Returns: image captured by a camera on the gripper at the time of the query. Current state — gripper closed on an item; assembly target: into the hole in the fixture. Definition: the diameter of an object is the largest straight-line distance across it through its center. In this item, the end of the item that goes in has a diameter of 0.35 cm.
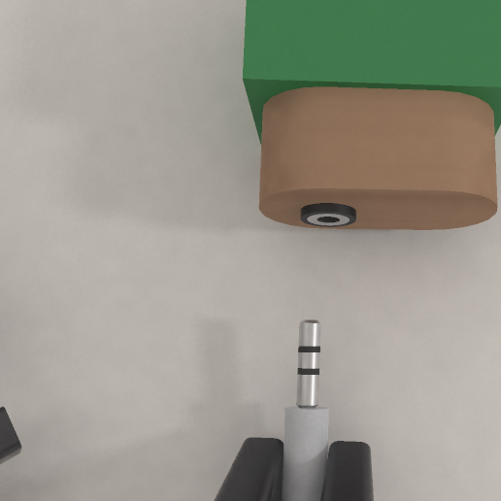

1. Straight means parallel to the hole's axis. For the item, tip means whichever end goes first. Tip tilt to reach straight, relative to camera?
7° away from the camera.
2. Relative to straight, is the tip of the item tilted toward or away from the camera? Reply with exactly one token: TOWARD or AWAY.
TOWARD
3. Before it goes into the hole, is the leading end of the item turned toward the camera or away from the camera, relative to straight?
toward
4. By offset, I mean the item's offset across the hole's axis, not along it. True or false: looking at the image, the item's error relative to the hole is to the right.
False
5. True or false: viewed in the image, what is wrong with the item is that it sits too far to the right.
False
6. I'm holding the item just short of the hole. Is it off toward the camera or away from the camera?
It's off away from the camera.
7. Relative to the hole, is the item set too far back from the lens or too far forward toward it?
Too far back from the lens, 5.4 mm.
